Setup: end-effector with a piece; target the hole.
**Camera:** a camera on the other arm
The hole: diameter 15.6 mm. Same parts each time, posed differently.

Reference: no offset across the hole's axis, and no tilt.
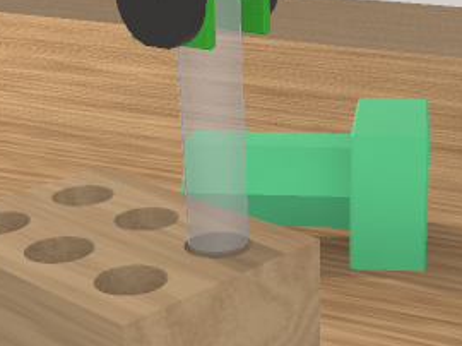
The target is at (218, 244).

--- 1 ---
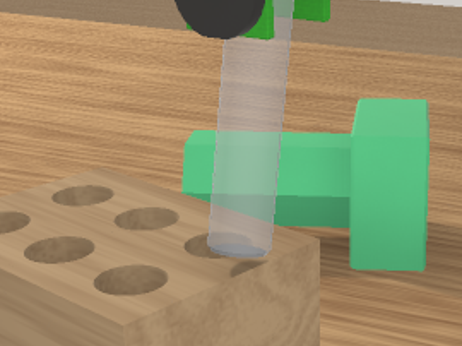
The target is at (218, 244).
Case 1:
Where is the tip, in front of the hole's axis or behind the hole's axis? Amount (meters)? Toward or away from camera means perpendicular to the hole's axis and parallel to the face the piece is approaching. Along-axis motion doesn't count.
In front, 0.0128 m
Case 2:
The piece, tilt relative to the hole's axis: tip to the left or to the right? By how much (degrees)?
Left, 7°
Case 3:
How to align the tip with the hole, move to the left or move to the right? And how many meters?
Left, 0.0045 m
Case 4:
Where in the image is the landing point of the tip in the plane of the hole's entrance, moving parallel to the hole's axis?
(239, 266)
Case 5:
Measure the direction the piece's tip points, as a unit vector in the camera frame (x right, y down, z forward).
[-0.11, 0.97, 0.20]

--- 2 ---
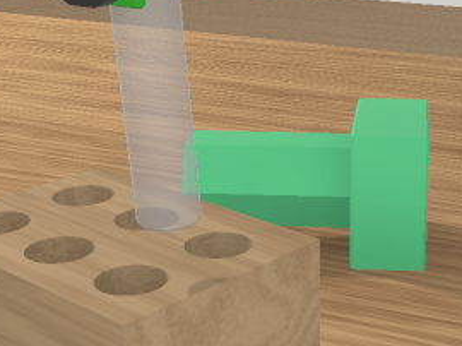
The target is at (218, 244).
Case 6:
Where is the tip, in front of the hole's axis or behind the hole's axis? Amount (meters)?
In front, 0.0117 m
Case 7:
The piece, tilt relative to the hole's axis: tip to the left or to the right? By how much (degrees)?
Right, 2°
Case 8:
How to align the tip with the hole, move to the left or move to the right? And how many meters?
Right, 0.0103 m
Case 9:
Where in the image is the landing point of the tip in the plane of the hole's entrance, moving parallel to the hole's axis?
(172, 268)
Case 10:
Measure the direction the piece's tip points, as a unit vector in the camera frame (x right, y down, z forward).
[0.03, 0.92, 0.39]

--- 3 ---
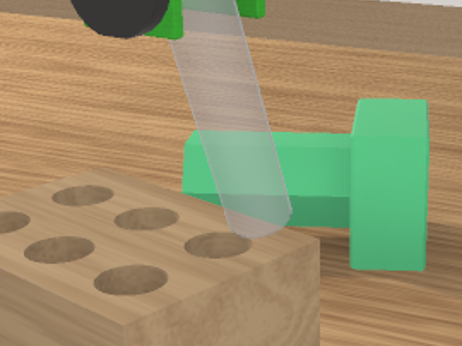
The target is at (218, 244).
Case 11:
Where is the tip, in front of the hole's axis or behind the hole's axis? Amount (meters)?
In front, 0.0165 m
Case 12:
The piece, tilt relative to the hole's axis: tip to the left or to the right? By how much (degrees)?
Right, 12°
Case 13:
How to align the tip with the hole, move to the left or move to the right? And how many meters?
Left, 0.0094 m
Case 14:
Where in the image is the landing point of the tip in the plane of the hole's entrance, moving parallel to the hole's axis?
(262, 272)
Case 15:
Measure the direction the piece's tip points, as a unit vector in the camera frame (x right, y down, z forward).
[0.17, 0.77, 0.62]

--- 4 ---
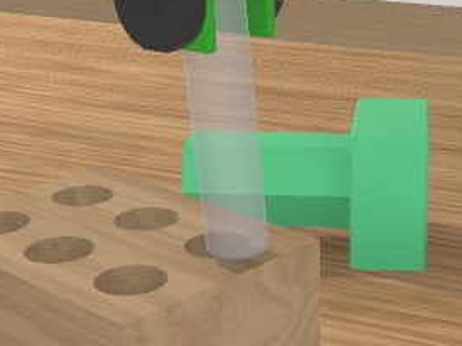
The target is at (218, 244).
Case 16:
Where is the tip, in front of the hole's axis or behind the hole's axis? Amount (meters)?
In front, 0.0066 m
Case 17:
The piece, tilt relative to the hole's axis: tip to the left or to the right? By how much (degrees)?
Right, 4°
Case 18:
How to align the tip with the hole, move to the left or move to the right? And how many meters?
Left, 0.0043 m
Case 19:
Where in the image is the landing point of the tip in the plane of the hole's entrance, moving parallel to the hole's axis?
(238, 255)
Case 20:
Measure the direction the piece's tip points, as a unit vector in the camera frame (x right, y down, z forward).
[0.05, 0.91, 0.41]

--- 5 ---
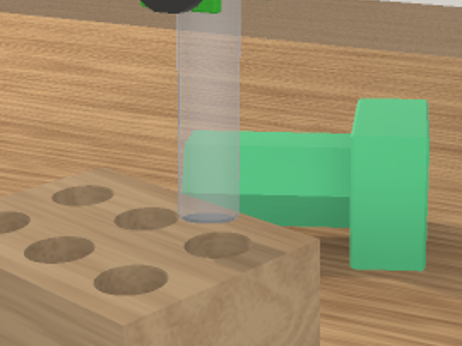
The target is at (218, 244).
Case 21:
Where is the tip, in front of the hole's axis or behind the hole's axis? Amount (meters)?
Behind, 0.0016 m
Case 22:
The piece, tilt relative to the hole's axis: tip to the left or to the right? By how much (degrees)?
Left, 3°
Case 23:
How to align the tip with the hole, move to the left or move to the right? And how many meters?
Right, 0.0019 m
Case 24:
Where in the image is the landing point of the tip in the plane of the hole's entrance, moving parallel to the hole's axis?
(209, 242)
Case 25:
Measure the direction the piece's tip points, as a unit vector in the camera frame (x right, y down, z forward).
[-0.03, 0.98, 0.21]

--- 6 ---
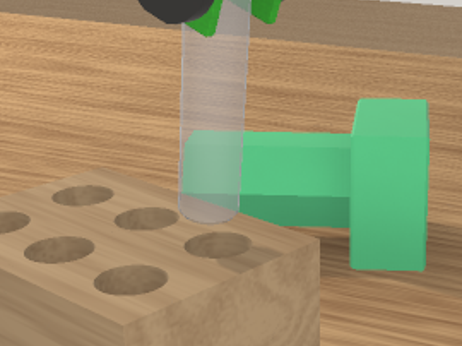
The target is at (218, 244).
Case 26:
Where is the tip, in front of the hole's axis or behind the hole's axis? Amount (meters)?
Behind, 0.0017 m
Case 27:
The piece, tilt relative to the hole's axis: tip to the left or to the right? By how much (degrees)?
Left, 4°
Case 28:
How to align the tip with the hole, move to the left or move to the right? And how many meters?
Right, 0.0019 m
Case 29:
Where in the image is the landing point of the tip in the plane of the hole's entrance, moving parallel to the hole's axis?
(210, 242)
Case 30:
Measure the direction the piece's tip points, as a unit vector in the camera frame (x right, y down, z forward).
[-0.11, 0.86, 0.50]

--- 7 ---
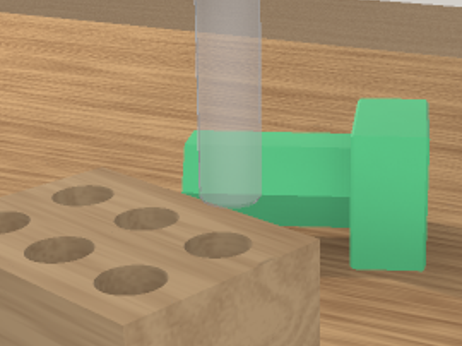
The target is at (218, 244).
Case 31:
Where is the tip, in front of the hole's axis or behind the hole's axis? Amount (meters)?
In front, 0.0023 m
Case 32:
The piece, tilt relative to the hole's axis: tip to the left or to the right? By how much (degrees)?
Left, 2°
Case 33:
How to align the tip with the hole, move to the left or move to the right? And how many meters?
Left, 0.0031 m
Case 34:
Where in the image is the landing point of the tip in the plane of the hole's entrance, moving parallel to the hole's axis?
(232, 248)
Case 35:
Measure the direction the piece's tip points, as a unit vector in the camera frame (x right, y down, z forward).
[-0.03, 0.94, 0.34]
